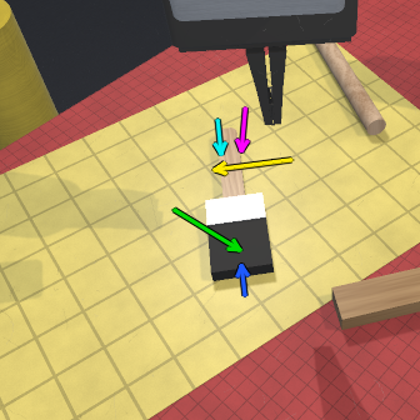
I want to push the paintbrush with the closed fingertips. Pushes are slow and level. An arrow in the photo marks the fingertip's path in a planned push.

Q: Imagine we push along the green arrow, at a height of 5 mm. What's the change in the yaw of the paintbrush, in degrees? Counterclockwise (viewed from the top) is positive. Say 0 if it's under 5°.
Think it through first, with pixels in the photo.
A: The push goes from (174, 210) to (239, 249).
In the photo, it goes mostly right.
The center of mass is at (235, 208).
The push's line passes below the center of mass.
Pushing right, below the center of mass, turns it counterclockwise.
Answer: 18
